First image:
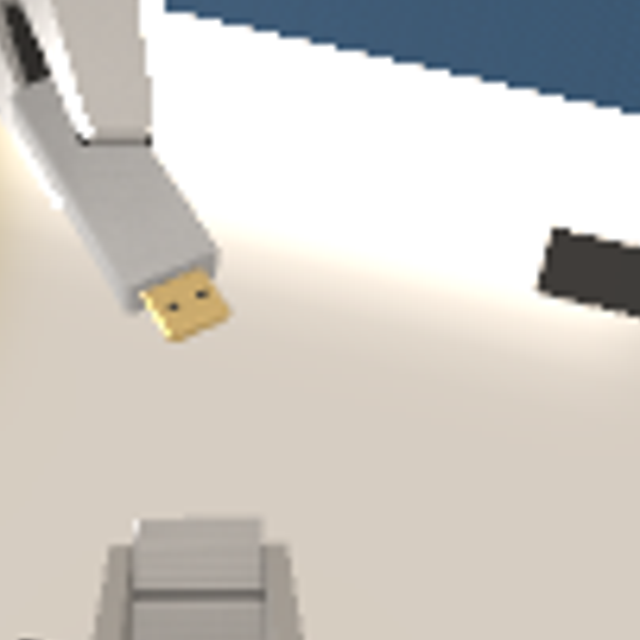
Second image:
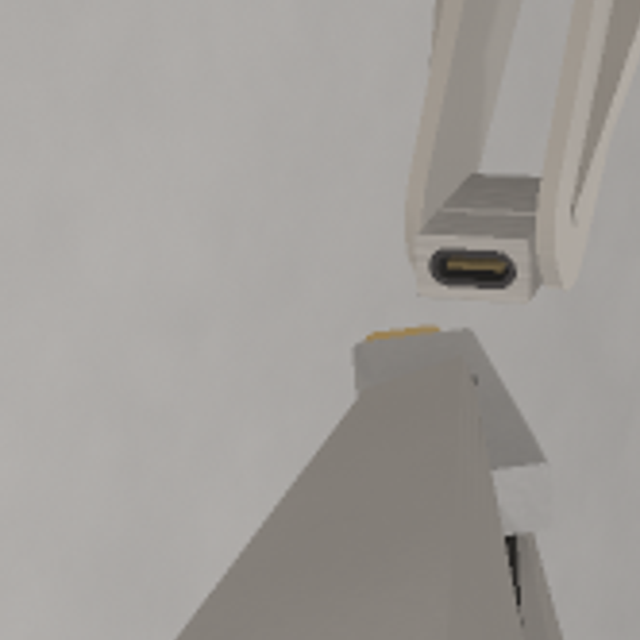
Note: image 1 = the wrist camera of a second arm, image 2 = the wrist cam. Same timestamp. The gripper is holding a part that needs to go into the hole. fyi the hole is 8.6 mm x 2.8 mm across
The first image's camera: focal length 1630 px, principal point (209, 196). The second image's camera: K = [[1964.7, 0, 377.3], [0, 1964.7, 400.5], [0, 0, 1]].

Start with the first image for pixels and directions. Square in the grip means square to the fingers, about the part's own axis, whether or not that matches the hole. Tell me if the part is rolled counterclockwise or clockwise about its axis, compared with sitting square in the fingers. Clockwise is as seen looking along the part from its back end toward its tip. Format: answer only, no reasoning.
clockwise
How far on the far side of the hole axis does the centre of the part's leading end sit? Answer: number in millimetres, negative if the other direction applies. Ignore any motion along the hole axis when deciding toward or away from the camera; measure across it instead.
-2
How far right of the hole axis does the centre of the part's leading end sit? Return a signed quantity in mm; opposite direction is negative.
0
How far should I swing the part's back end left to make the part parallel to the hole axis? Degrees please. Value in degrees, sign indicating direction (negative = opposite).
-28
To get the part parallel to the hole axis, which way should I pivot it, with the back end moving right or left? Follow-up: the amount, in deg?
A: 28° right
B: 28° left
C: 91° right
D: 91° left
A
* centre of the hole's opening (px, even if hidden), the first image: (199, 534)
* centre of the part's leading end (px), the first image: (200, 327)
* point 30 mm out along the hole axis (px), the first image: (199, 302)
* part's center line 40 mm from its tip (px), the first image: (56, 95)
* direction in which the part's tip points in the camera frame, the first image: [0.47, 0.71, -0.53]
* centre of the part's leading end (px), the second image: (402, 339)
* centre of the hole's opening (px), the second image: (472, 268)
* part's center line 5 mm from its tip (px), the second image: (411, 356)
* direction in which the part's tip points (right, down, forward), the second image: [-0.16, -0.38, 0.91]
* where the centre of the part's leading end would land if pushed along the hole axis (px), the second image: (469, 255)
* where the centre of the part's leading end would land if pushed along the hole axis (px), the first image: (201, 527)
